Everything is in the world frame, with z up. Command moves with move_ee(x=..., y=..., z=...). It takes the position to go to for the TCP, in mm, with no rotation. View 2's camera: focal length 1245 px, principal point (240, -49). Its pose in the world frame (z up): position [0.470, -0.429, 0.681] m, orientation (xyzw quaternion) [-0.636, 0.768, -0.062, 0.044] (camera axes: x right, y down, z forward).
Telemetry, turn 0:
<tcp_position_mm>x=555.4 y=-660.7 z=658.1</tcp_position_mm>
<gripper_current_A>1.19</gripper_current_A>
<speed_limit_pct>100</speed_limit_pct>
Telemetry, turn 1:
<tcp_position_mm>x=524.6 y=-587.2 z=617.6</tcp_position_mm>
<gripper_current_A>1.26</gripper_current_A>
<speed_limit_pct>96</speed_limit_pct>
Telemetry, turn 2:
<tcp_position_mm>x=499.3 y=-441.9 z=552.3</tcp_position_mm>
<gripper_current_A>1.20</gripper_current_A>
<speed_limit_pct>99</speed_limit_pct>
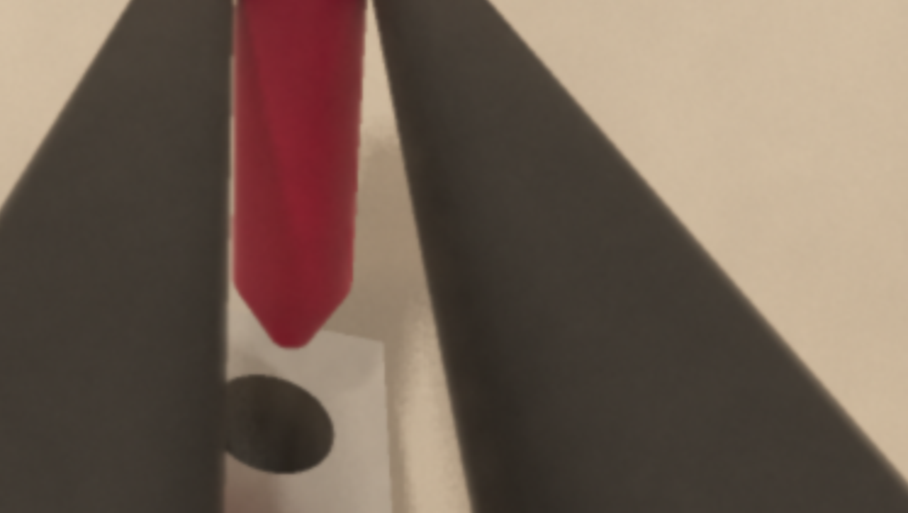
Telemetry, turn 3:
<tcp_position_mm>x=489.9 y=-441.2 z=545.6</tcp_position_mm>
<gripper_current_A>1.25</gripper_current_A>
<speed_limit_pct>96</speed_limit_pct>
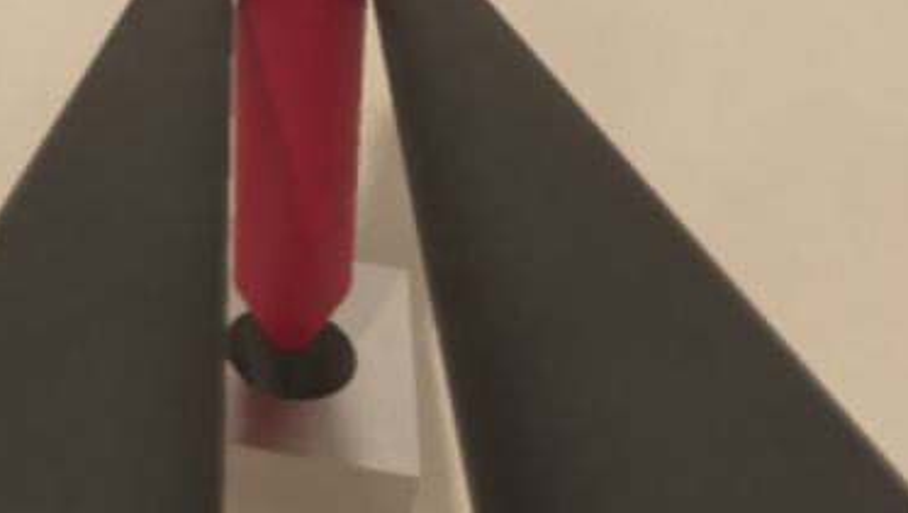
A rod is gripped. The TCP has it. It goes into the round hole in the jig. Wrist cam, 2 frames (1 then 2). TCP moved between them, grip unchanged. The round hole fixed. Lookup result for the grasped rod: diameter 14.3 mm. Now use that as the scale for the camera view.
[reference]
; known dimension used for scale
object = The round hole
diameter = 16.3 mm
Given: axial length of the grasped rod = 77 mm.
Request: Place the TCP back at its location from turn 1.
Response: move_ee(x=524.6, y=-587.2, z=617.6)

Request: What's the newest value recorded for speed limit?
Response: 96%
